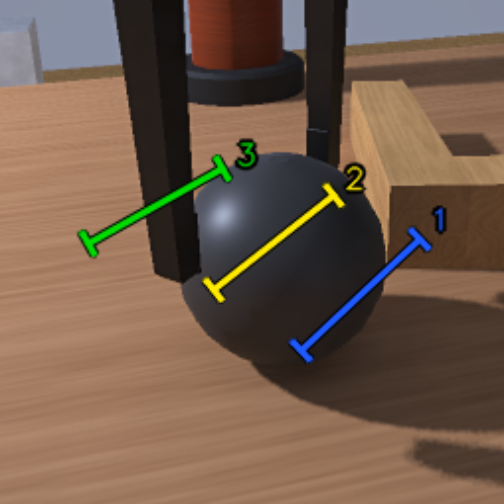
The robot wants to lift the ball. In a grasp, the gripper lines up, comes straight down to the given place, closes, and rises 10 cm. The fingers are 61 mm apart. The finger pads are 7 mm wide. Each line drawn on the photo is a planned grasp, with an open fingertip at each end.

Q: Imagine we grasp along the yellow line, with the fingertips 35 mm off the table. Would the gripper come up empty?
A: No
